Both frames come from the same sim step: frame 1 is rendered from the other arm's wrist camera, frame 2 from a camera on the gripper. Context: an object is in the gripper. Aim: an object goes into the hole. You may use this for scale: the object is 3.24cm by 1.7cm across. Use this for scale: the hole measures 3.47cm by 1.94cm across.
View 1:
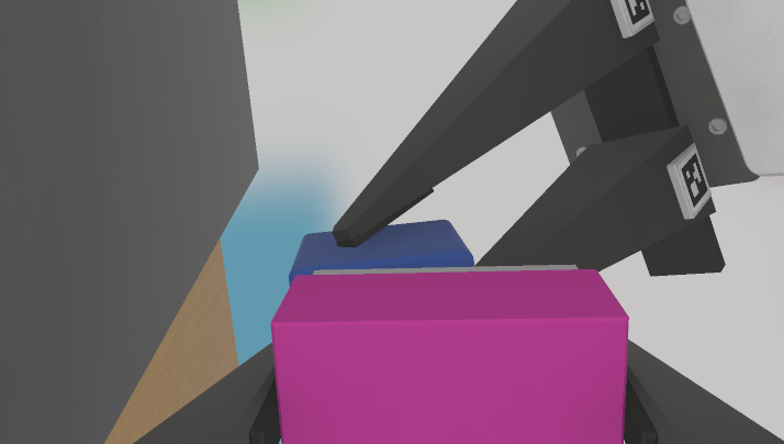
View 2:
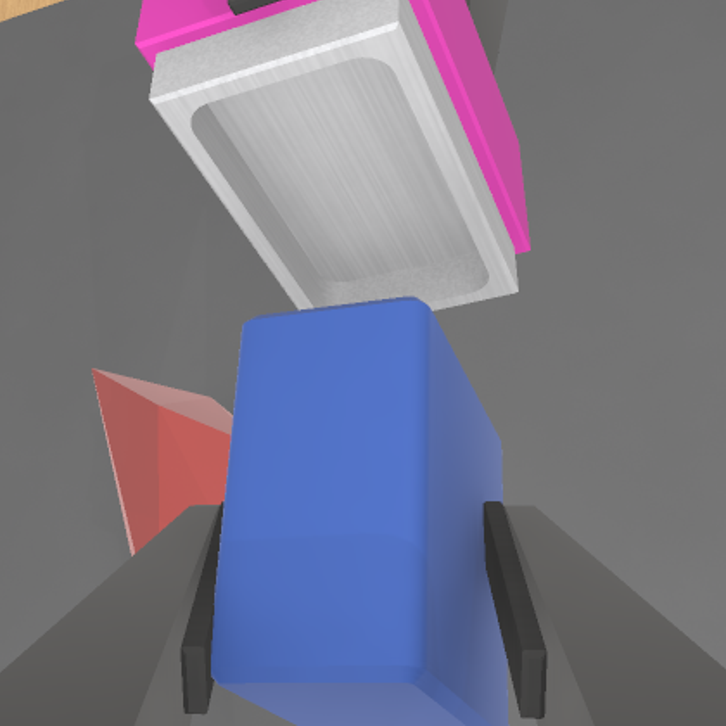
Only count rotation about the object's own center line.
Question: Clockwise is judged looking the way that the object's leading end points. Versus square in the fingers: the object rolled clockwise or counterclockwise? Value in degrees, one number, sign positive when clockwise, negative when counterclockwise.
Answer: -18

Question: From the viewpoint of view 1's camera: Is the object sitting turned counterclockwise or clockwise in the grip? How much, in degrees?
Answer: Clockwise, 18 degrees

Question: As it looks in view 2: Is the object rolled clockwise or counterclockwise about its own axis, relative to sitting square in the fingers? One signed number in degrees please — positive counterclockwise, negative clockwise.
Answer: 18
